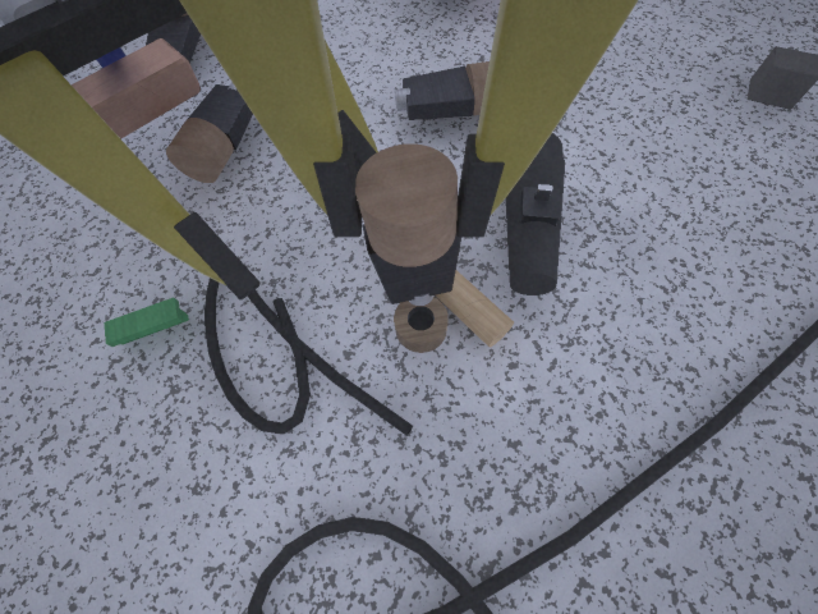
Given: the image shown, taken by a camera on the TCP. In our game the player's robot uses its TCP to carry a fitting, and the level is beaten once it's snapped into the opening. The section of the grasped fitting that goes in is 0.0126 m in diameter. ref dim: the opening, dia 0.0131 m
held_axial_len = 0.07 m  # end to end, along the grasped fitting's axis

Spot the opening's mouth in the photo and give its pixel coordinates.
[420, 318]

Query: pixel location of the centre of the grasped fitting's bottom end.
[420, 293]

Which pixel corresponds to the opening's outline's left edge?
[407, 318]

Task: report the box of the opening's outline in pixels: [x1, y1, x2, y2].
[407, 306, 434, 330]

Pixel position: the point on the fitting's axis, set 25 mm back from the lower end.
[416, 263]

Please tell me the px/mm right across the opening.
2.1

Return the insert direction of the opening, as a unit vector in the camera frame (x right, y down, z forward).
[0.04, 0.43, 0.90]

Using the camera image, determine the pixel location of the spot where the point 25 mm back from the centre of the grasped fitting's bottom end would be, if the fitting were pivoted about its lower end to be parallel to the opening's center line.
[419, 263]

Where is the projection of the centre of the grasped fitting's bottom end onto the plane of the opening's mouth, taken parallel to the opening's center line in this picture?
[420, 314]

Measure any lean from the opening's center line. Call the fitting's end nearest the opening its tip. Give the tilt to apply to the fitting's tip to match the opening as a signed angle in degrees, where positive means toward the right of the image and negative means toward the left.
-2°

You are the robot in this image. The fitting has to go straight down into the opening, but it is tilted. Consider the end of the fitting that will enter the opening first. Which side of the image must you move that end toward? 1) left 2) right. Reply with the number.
1

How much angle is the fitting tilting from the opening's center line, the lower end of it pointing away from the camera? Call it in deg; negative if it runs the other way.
0

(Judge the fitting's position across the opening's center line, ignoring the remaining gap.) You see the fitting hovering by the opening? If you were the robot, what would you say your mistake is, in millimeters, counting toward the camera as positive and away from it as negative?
-2.2 mm

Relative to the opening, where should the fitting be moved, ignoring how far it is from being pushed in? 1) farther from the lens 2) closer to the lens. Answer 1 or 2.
2
